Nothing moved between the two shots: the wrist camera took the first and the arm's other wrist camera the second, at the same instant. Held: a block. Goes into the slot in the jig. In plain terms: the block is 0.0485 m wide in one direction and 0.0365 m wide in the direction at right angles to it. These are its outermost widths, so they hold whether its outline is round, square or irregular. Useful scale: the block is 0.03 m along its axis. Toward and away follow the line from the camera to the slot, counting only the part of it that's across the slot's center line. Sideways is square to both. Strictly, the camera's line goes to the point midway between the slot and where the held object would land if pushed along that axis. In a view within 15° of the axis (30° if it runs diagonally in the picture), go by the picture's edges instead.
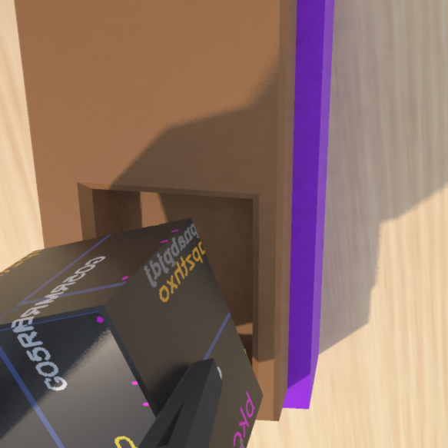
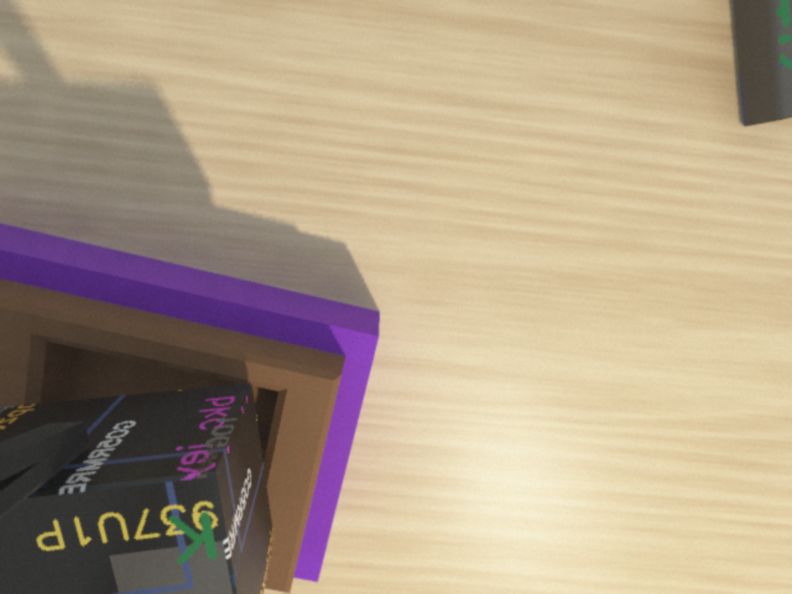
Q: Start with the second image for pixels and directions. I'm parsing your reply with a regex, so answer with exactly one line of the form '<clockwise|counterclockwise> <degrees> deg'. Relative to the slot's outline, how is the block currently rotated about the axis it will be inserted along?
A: counterclockwise 17 deg

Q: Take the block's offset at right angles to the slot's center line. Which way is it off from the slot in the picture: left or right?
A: Right

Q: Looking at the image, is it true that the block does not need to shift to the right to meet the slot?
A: Yes

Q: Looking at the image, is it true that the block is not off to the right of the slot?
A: No

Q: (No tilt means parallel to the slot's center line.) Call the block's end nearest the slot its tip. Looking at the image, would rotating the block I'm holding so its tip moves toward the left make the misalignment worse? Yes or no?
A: Yes

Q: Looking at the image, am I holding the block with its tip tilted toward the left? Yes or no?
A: Yes

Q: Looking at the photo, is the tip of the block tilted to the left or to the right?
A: To the left.
